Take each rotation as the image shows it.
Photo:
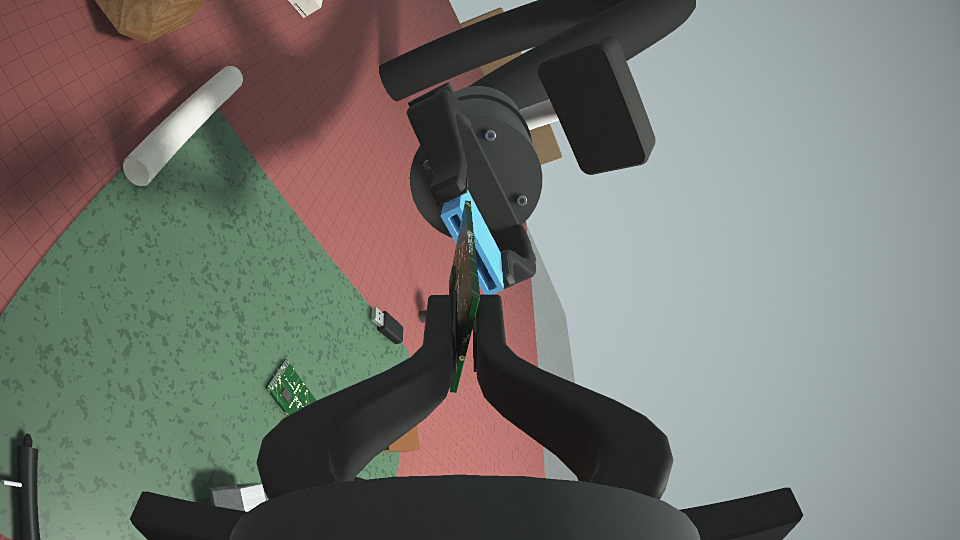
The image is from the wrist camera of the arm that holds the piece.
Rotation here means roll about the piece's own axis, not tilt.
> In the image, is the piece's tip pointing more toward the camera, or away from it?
Away

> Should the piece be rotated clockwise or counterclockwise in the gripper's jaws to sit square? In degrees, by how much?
11° counterclockwise
